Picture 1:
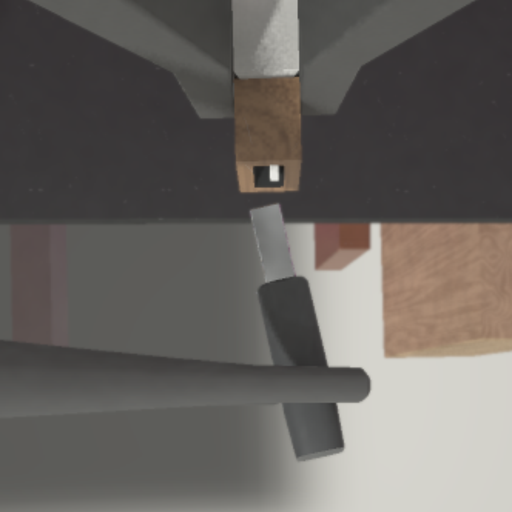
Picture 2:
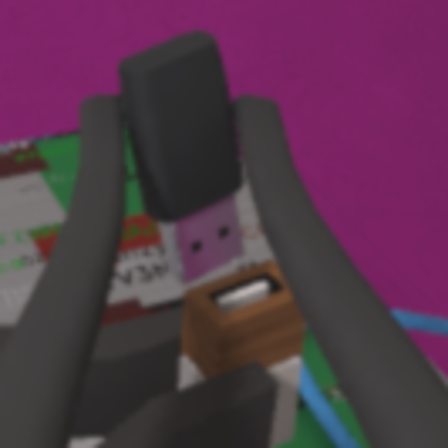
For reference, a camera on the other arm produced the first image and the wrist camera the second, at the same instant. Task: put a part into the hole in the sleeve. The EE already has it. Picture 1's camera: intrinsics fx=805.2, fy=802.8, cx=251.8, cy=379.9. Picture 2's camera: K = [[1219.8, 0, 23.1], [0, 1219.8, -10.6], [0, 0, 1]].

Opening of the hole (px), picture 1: [268, 177]
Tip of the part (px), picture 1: [266, 219]
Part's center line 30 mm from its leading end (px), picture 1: [309, 407]
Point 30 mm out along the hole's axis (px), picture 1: [273, 357]
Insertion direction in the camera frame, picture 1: [-0.02, -1.00, 0.04]
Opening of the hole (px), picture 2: [246, 291]
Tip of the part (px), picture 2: [207, 264]
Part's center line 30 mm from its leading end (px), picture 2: [175, 94]
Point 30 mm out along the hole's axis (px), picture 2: [259, 137]
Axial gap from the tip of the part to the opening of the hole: 9.1 mm
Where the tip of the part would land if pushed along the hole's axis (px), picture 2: [204, 310]
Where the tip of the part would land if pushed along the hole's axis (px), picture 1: [265, 161]
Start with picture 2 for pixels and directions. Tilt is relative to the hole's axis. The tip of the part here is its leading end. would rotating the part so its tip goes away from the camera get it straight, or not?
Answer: yes
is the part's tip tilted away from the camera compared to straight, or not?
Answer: no
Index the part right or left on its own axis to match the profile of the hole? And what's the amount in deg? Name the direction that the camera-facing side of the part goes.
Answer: Left, 2°
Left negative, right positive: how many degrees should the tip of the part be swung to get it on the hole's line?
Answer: -12°
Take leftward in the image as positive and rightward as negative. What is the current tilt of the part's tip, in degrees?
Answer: -12°
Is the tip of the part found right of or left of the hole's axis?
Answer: Left
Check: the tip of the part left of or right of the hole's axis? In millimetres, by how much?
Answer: Left, 6.5 mm
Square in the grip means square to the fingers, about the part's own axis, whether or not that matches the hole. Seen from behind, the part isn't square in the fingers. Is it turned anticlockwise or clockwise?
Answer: anticlockwise
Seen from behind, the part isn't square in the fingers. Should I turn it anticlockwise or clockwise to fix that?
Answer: clockwise
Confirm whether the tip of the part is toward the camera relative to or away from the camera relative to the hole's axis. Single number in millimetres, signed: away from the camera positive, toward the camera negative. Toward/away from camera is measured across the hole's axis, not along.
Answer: -5.8
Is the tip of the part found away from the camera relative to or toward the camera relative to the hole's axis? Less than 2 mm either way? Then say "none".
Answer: Toward
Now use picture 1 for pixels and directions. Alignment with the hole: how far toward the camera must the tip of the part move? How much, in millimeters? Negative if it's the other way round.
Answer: -8.7
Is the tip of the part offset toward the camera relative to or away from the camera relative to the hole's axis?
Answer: Toward
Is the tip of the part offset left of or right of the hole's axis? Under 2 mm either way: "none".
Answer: none
